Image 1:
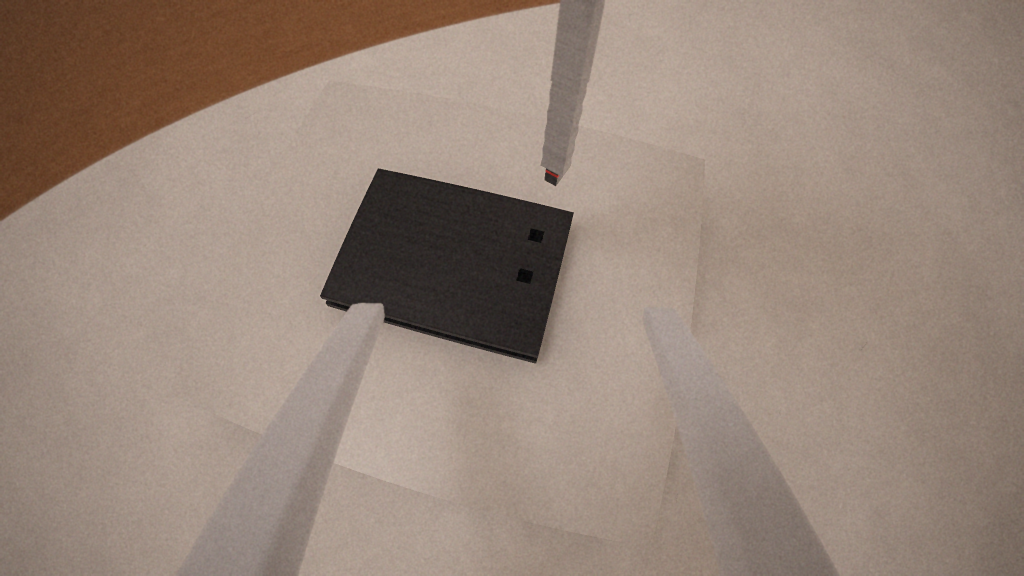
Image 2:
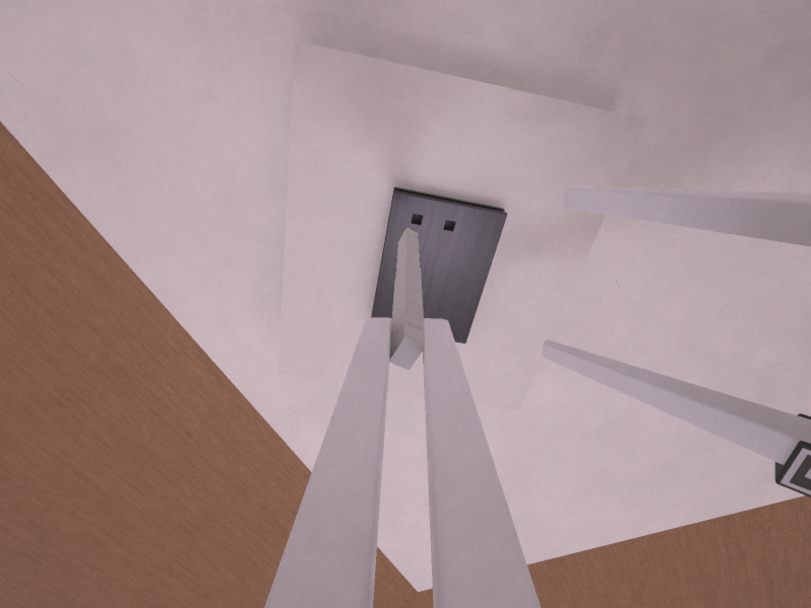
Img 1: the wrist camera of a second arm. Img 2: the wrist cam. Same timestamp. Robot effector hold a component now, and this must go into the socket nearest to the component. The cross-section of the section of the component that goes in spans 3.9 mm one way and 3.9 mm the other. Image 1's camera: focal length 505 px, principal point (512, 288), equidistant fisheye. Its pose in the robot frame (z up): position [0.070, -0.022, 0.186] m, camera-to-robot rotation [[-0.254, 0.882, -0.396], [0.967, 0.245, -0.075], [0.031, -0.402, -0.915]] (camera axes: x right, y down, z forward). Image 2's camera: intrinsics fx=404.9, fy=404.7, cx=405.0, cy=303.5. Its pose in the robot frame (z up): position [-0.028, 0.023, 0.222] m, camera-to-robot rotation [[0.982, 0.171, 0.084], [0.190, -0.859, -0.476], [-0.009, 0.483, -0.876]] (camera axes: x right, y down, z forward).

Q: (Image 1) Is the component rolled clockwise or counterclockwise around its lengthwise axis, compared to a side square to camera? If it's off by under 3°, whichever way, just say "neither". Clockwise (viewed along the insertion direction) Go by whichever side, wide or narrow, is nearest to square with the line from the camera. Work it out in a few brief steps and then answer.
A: Across its tip, its midline runs from (547, 176) to (559, 182)
Square to the camera, that would run from (546, 177) to (560, 180)
So it's rolled about 22° clockwise
Answer: Clockwise
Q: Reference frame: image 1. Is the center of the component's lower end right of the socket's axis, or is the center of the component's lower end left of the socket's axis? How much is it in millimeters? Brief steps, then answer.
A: Tip at (553, 179), socket at (536, 235)
Gap along the axis ≈ 26.9 mm
Pushed straight in, it lands at (545, 225)
Its miss has a component of 7.6 px right
Scale that way ≈ 2.98 px/mm
Offset = 7.6 / 2.98 = 2.6 mm
Answer: Right, 2.6 mm
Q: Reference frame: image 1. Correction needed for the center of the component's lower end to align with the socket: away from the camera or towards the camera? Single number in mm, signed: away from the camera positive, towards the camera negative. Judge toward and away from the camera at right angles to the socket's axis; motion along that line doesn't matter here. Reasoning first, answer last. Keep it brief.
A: Image 1: tip at (553, 179), socket at (536, 235)
Image 2: tip at (408, 232), socket at (416, 219)
Let g be the gap along the axis, d the offset away from image 1's camera, and s the offset to the right in image 1
s ≈ 2.5 mm
In image 1 it looks 17.1 mm out along the axis: 0.5 g + 0.87 d - 0.01 s = 17.1
In image 2 it looks -3.8 mm across the axis (right is positive): -0.99 d + 0.16 s = -3.8
Solving: g = 26.9 mm, d = 4.2 mm
Answer: -4.2
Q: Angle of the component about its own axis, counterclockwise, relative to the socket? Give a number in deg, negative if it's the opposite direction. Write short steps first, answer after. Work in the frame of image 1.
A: Across its tip, its midline runs from (547, 176) to (559, 182)
Matched to the socket, that would run from (546, 177) to (559, 180)
So it's rolled about 18° clockwise
Answer: -18
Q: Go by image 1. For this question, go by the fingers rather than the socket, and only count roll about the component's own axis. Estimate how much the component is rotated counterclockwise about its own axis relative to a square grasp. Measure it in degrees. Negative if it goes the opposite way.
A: -28
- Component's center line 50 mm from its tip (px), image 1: (575, 45)
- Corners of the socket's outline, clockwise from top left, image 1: (531, 228), (544, 231), (541, 242), (527, 239)
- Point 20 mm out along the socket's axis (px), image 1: (541, 202)
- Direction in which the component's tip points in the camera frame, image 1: [-0.03, 0.40, 0.92]
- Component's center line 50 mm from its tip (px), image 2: (407, 289)
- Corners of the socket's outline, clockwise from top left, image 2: (413, 213), (422, 215), (420, 225), (411, 223)
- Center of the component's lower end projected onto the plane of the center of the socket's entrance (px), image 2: (408, 213)
